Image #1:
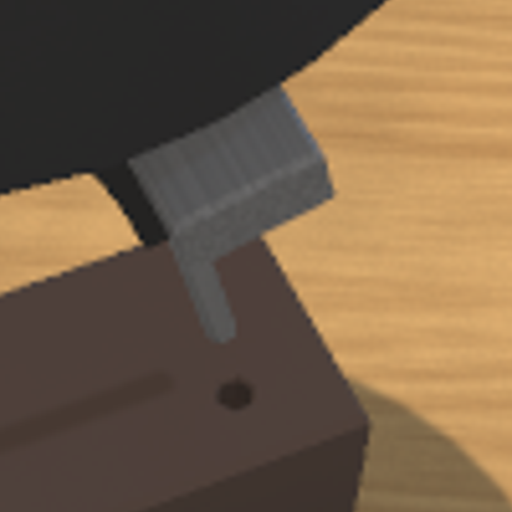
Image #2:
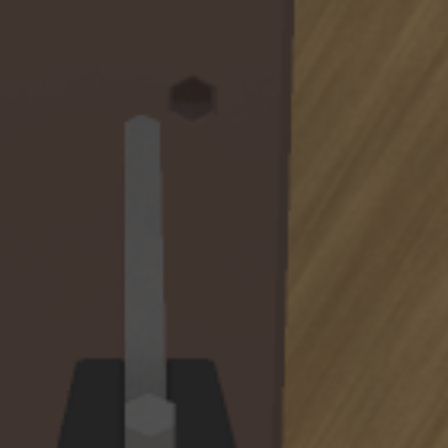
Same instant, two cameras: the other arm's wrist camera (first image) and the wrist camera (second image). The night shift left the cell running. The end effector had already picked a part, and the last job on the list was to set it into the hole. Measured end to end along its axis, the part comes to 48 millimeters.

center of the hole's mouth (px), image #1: [234, 393]
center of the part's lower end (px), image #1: [221, 331]
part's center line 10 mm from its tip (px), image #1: [204, 286]
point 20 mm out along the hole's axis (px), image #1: [245, 285]
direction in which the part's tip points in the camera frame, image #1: [0.18, 0.42, 0.89]
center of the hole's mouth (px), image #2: [192, 101]
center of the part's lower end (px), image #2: [141, 128]
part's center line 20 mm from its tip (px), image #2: [144, 301]
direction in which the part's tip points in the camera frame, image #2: [0.00, -0.52, 0.86]
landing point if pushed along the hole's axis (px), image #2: [141, 99]
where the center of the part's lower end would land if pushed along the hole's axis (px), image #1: [218, 362]
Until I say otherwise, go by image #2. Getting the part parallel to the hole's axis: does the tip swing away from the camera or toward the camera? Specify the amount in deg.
away, 14.4°
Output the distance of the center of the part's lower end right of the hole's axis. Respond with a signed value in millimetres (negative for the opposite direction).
-4
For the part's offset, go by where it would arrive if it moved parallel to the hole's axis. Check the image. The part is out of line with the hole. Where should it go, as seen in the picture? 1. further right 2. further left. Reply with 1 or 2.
1
